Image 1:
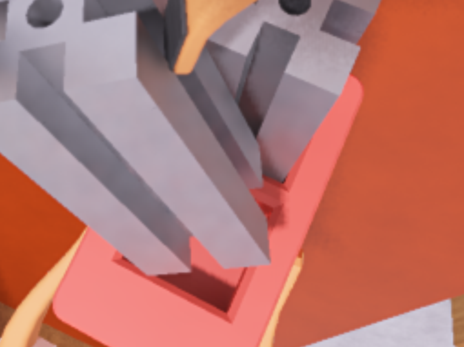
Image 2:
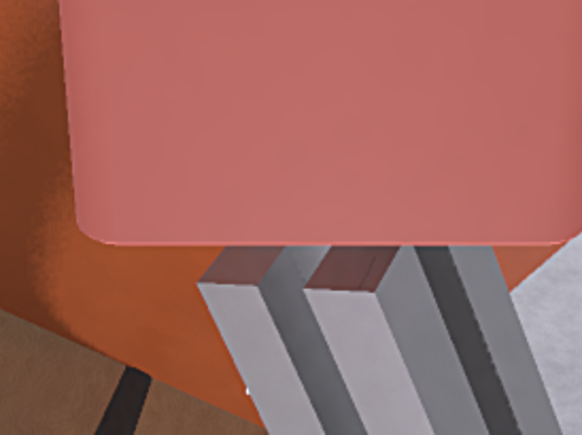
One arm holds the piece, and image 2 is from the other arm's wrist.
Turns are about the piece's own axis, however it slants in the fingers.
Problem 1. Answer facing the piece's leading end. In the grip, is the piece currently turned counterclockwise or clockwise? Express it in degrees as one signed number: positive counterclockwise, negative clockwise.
3
